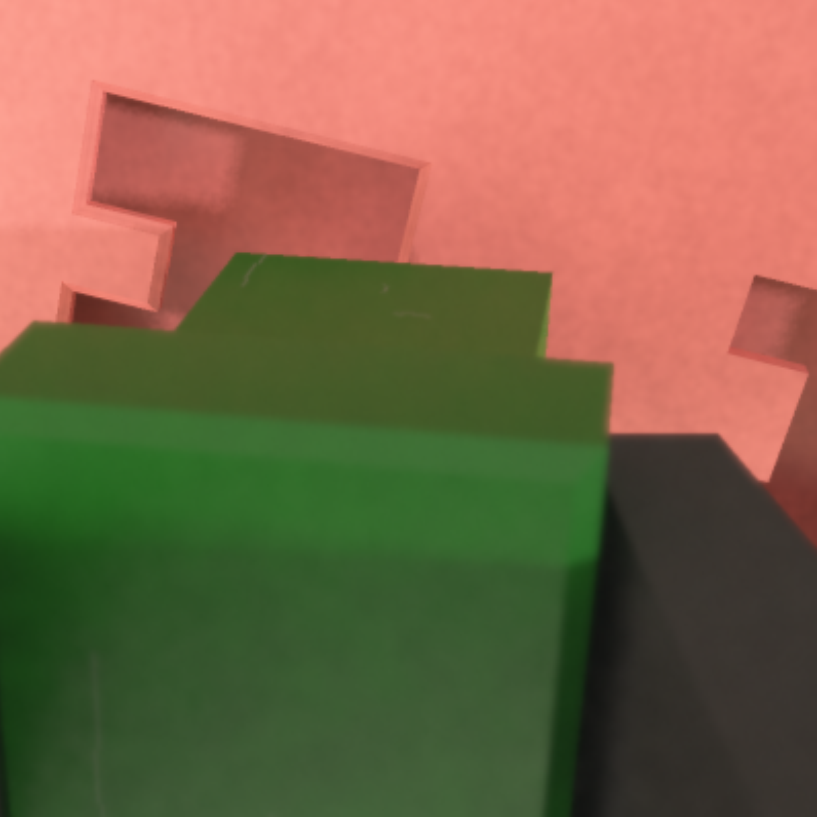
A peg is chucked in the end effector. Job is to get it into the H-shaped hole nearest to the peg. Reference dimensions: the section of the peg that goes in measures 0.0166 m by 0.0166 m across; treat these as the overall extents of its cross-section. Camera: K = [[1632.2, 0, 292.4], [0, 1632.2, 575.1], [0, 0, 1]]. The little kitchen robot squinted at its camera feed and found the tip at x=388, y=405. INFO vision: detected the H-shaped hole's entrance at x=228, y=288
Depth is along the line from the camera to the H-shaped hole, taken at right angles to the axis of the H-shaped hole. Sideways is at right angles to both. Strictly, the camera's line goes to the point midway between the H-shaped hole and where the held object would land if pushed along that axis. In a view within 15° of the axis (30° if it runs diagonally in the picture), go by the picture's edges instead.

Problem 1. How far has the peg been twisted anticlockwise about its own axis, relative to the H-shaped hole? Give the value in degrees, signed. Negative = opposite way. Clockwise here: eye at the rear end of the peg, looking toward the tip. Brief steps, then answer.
Across its tip, its midline runs from x=254, y=395 to x=527, y=416
Matched to the H-shaped hole, that would run from x=256, y=370 to x=522, y=441
So it's rolled about 11° anticlockwise
So: 11
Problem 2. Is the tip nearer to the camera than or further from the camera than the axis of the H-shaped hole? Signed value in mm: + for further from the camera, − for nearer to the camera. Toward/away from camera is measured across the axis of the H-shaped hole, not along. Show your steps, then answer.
Tip at x=388, y=405, H-shaped hole at x=228, y=288
Gap along the axis ≈ 4.1 mm
Pushed straight in, it lands at x=395, y=381
Its miss has a component of 9.1 px further from the camera
Scale that way ≈ 16.88 px/mm
Offset = 9.1 / 16.88 = 0.5 mm
So: 0.5
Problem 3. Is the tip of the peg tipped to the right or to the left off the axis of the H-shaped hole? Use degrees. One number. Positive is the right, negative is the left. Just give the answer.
1
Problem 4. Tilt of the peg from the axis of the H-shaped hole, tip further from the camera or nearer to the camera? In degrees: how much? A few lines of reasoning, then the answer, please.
If it were straight, the peg would be seen about 20° from end-on
It's seen about 23° from end-on
Its rear end leans 23 - 20 = 3° further from the camera, so its tip points nearer to the camera
So: nearer, 3°
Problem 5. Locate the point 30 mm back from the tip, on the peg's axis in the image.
x=276, y=689
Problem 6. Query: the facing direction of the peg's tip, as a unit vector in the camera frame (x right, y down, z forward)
[0.20, -0.46, 0.87]
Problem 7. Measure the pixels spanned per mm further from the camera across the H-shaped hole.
17.0
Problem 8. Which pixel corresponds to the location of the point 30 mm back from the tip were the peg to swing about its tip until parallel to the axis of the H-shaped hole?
x=310, y=664
